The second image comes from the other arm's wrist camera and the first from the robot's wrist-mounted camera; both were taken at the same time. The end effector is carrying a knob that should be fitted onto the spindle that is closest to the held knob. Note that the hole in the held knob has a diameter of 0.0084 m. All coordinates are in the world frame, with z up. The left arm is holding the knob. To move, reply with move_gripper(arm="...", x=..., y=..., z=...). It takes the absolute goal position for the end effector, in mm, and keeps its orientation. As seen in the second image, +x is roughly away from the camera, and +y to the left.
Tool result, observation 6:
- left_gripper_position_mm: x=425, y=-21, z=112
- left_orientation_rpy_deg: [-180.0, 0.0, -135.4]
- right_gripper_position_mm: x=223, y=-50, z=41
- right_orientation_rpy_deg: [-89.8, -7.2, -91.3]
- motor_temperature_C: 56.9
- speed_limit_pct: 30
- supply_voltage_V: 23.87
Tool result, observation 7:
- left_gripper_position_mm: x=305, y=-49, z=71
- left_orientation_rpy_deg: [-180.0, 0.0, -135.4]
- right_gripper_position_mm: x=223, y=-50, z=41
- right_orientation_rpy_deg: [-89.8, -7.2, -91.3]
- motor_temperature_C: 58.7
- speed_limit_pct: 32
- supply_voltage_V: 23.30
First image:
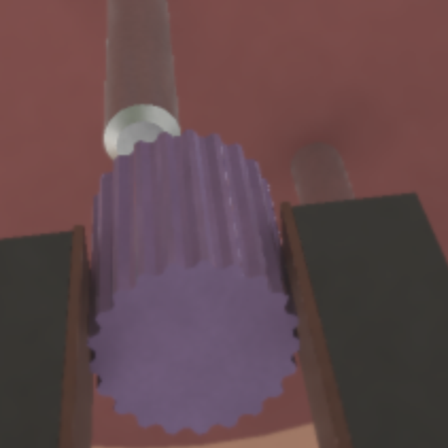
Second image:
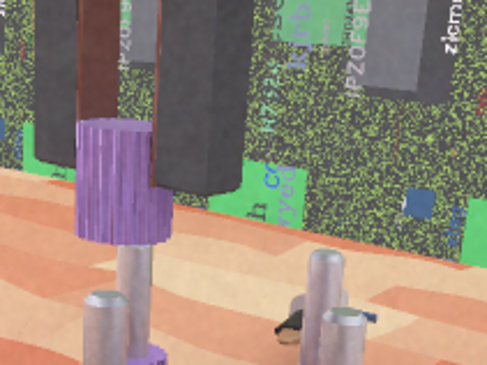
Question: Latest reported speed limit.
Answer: 32%
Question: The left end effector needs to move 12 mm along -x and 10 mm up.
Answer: move_gripper(arm="left", x=293, y=-49, z=81)
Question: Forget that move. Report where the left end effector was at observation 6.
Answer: x=425, y=-21, z=112
